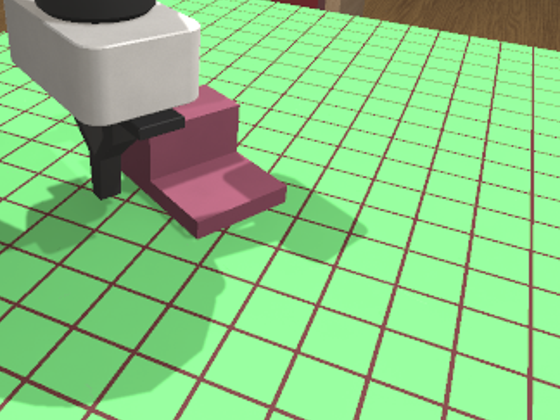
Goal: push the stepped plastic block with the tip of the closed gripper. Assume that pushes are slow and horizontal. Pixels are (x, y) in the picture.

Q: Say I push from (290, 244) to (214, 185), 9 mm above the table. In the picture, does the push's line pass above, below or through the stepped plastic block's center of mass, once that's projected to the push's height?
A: Through it

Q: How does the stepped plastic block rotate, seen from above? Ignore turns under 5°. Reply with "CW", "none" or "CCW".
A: none
